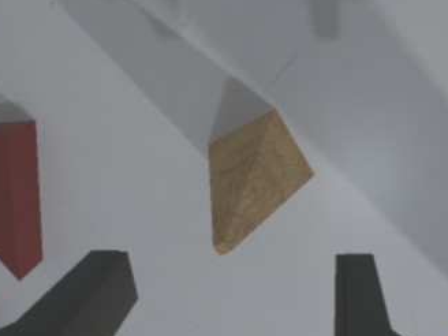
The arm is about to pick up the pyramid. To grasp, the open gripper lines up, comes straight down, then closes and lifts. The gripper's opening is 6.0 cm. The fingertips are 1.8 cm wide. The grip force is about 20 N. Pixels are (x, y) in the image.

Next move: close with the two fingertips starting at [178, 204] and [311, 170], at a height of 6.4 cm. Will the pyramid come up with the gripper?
Yes.
